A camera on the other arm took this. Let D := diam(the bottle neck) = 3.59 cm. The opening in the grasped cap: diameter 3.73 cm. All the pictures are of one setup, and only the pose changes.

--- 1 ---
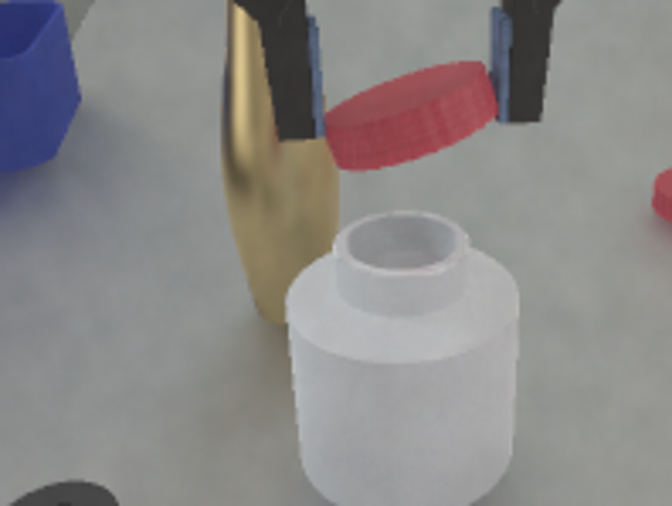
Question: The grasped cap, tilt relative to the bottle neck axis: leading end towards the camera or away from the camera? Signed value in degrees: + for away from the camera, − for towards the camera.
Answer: -8
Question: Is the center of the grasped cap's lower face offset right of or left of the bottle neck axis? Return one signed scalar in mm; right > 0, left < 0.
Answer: 4
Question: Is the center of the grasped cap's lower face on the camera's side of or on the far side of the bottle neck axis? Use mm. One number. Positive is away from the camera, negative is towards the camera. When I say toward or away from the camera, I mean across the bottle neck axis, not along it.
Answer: 1
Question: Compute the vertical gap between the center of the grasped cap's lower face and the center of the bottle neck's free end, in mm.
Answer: 30

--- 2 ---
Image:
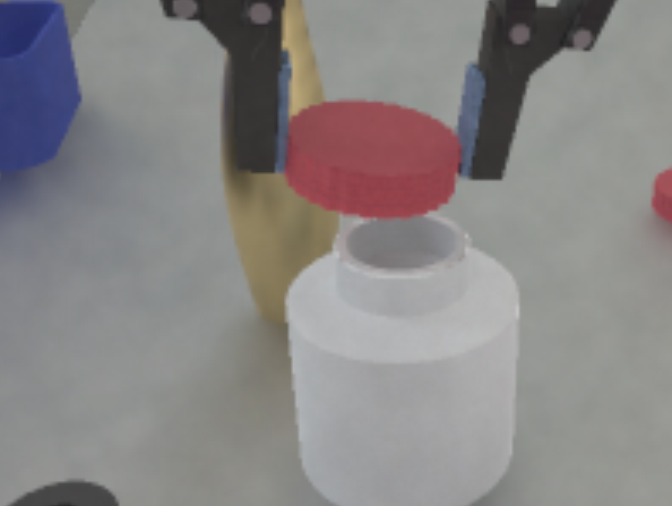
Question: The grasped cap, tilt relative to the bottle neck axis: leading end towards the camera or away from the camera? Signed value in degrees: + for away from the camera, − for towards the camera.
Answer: 2
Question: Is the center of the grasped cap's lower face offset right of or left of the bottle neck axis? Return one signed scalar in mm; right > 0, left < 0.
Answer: -7
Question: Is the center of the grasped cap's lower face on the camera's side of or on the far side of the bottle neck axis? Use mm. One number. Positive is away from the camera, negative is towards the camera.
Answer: -3
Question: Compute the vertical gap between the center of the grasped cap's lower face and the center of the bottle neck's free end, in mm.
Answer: 20

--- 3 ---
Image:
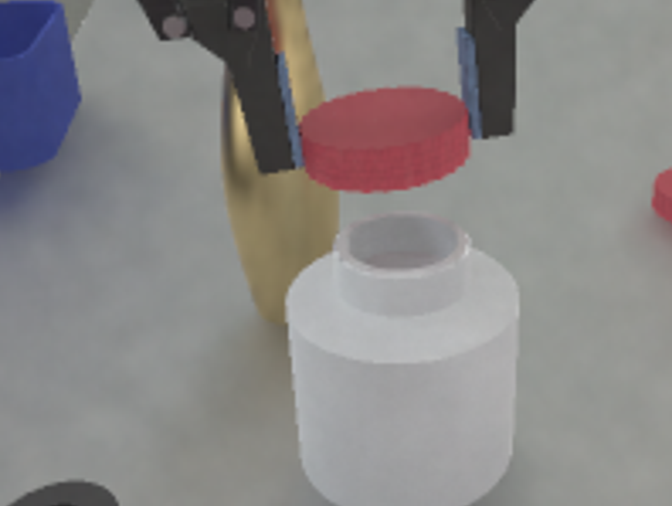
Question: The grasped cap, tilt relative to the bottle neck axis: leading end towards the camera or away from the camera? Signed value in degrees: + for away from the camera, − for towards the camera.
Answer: -1
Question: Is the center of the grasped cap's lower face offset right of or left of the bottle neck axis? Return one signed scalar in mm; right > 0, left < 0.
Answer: -3
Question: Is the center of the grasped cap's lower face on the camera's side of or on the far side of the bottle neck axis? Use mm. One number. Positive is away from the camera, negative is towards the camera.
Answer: 6
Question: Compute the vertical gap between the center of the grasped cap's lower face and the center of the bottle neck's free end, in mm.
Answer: 22

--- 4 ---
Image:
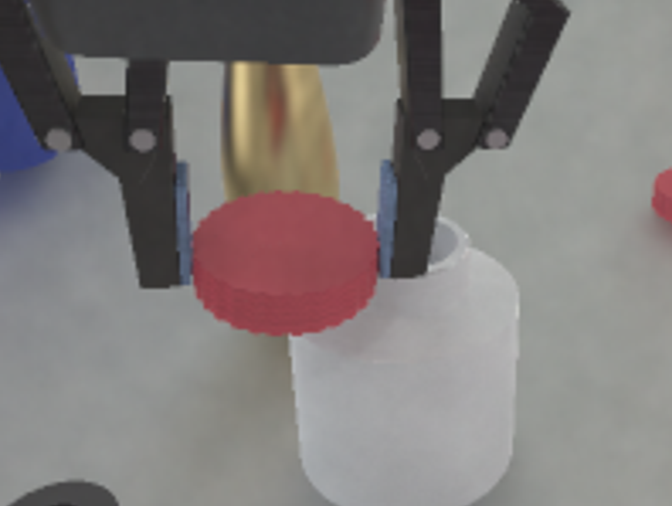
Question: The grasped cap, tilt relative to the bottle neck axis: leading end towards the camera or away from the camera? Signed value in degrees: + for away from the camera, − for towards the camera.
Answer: 6
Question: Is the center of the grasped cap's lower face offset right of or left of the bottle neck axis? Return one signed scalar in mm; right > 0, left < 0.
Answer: -29
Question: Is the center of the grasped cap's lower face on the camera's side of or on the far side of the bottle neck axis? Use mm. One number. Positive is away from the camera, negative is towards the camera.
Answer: -20
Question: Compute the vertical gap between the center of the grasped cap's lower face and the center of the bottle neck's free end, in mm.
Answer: 3

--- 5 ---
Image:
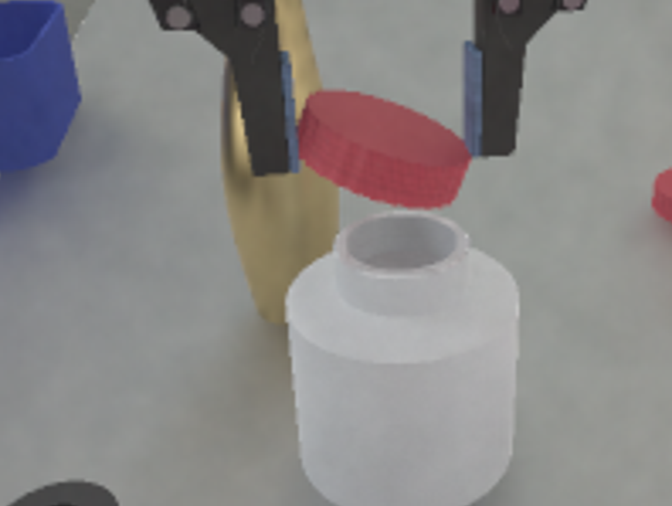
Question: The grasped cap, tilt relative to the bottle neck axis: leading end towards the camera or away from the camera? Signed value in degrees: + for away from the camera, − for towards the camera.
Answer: -3
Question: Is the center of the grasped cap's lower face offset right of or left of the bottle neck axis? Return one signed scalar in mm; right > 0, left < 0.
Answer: -6
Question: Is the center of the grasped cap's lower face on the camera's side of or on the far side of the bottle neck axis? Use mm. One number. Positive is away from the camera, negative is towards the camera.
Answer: -2
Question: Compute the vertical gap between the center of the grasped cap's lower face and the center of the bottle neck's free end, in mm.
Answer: 22

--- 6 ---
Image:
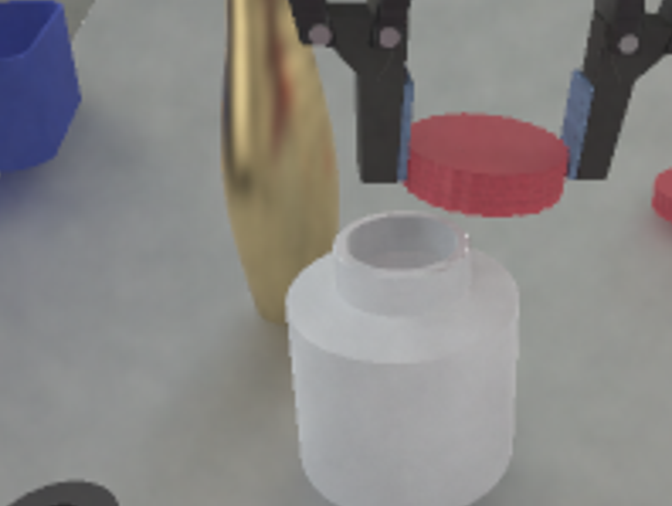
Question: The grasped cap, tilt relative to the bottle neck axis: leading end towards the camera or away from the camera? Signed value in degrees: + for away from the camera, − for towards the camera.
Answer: -2
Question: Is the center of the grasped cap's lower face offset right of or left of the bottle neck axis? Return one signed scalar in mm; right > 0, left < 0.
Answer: 21
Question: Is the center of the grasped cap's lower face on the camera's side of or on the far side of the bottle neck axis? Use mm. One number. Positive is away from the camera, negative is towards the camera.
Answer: 5
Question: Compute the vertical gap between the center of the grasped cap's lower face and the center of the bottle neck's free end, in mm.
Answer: 15

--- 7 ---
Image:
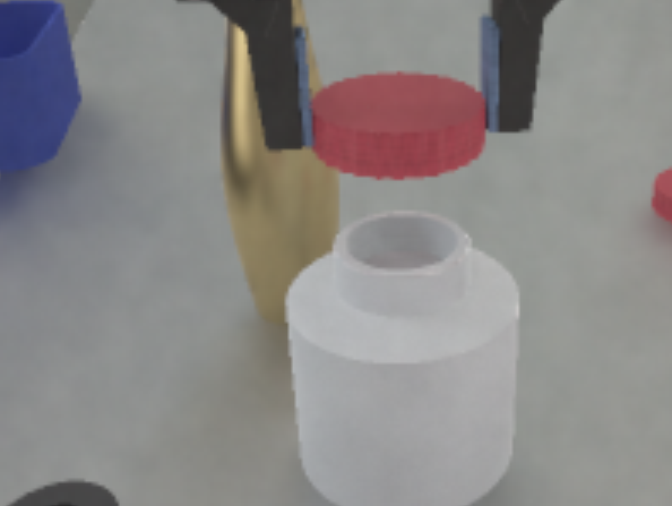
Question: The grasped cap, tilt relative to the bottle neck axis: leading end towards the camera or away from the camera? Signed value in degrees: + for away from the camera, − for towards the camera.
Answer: 0
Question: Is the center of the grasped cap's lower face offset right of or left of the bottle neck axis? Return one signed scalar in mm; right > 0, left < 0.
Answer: 0
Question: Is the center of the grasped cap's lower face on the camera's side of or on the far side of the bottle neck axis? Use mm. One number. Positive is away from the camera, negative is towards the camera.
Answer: 0
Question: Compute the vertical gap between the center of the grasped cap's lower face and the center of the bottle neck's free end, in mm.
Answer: 28
